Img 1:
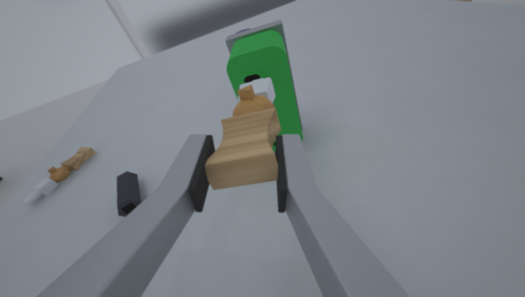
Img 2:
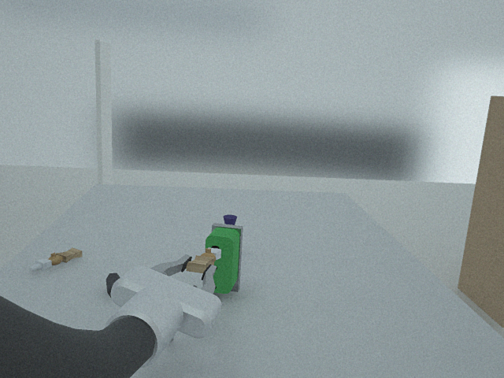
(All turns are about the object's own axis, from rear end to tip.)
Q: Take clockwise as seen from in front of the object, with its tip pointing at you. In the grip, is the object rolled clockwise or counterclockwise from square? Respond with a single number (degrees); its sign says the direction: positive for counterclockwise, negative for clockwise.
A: -15
